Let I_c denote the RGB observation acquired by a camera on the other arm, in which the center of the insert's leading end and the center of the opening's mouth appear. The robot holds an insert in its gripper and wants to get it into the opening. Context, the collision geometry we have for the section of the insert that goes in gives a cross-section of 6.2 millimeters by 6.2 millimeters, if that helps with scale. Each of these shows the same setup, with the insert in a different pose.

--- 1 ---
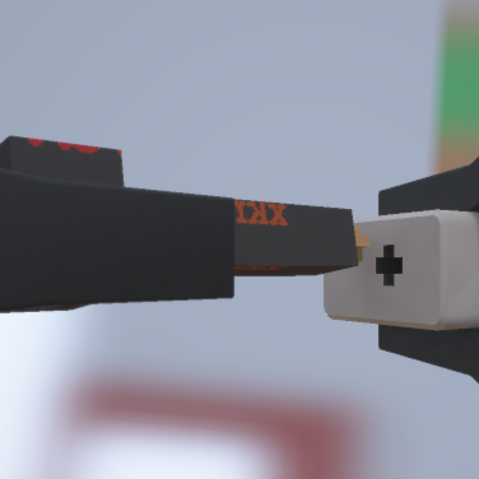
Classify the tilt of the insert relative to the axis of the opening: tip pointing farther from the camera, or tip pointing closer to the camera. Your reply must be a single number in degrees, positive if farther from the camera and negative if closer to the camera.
10

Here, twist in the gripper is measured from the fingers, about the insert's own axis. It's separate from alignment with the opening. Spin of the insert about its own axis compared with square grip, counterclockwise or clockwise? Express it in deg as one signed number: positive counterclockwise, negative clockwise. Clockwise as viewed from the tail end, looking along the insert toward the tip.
9

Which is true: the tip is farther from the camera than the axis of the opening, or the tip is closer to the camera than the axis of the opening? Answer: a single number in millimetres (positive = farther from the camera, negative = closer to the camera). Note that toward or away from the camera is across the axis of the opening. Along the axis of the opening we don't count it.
6.0

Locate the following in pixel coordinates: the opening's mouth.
(388, 265)

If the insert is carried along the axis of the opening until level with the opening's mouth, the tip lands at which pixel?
(367, 244)

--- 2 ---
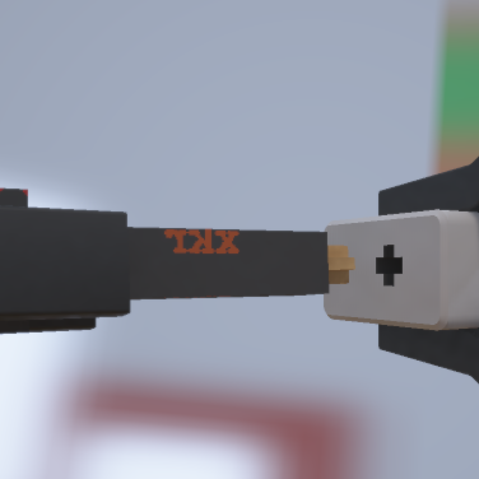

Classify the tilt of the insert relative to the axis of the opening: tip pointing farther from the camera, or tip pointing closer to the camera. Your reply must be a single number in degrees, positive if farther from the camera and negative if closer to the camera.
-6

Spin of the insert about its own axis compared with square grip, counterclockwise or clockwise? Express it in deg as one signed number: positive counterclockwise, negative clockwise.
-5

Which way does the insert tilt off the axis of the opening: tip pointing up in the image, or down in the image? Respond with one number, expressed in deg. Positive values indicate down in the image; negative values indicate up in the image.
0

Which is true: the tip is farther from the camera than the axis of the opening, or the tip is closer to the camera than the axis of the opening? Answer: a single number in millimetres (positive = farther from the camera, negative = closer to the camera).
0.3

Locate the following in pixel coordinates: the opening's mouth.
(388, 265)

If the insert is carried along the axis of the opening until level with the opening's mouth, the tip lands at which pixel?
(387, 265)

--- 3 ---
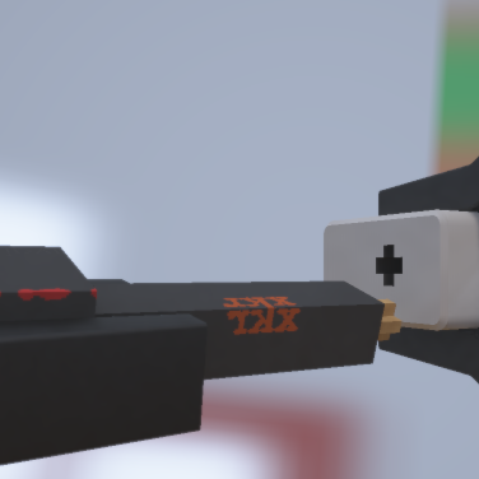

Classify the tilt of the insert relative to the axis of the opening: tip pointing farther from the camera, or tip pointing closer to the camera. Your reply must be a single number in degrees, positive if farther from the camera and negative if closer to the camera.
0

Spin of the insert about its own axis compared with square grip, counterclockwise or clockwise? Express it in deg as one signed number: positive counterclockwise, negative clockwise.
-9

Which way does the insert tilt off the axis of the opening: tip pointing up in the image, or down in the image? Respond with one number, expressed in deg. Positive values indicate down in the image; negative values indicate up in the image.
0

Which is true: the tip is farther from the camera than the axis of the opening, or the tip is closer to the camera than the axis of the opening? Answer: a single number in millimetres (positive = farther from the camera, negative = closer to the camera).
-6.2

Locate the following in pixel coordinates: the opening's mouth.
(388, 265)

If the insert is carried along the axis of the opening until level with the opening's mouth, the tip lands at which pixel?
(414, 318)

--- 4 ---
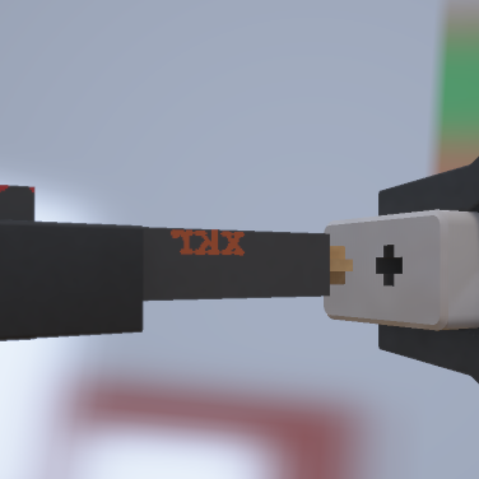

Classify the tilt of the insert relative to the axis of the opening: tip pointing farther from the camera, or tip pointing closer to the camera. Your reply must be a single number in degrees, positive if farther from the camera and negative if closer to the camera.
0

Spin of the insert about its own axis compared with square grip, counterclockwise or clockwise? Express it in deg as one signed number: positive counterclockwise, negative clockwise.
0

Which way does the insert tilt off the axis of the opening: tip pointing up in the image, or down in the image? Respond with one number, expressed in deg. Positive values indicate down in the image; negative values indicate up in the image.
0

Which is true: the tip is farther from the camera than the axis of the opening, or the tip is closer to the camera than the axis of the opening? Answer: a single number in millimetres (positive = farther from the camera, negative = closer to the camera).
0.0

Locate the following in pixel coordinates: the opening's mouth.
(388, 265)

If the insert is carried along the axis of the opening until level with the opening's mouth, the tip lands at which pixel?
(388, 265)
